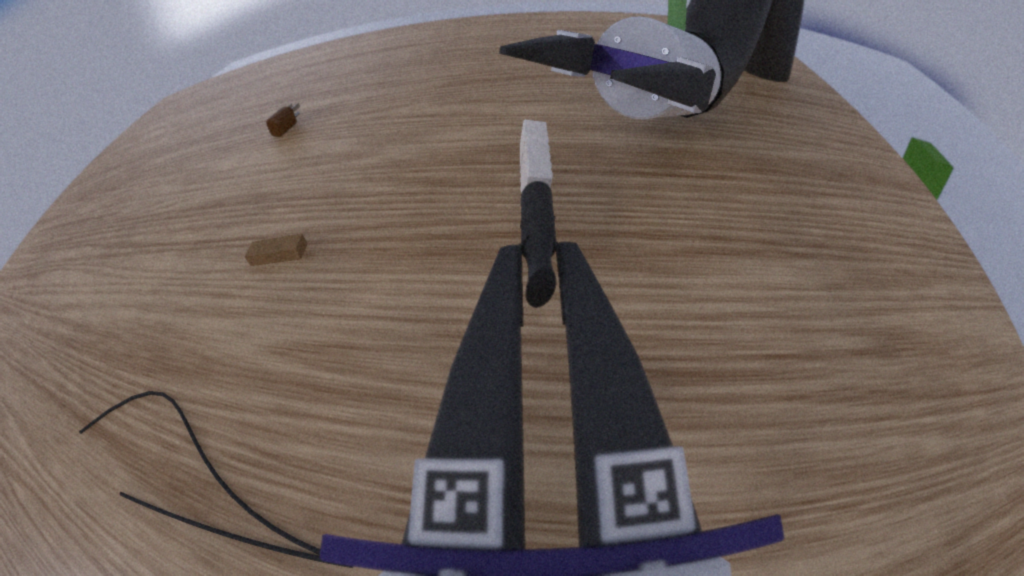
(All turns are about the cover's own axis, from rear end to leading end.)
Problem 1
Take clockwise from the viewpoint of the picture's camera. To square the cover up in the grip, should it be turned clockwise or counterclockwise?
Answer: counterclockwise
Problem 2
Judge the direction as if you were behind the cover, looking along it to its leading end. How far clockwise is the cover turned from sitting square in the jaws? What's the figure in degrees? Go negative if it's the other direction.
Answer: 12
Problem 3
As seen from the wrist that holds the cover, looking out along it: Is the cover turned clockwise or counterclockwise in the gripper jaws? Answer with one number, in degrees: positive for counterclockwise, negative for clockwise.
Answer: -12
